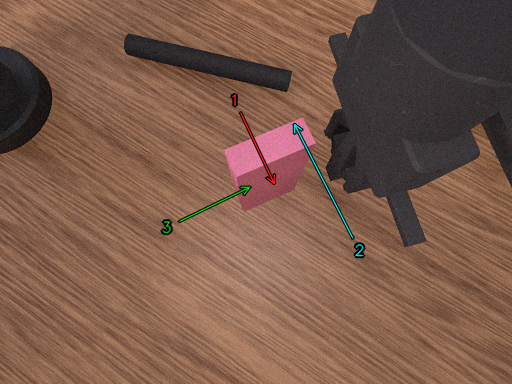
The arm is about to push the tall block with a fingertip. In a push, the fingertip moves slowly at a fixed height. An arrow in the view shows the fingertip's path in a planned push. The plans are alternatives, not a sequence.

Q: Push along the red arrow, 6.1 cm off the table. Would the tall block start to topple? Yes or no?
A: Yes

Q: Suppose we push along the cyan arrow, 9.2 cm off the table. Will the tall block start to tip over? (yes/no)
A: yes
